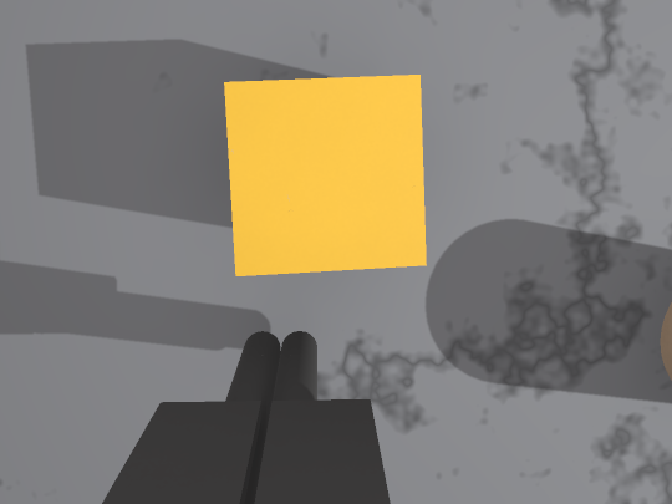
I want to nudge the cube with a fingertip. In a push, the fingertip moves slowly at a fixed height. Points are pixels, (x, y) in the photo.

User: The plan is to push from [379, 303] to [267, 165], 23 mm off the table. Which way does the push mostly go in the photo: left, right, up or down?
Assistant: up

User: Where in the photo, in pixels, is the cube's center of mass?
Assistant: [326, 167]

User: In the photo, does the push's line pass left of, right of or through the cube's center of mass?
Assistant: Left of it

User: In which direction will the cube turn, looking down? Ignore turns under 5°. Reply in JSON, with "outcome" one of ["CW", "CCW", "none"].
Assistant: {"outcome": "CW"}
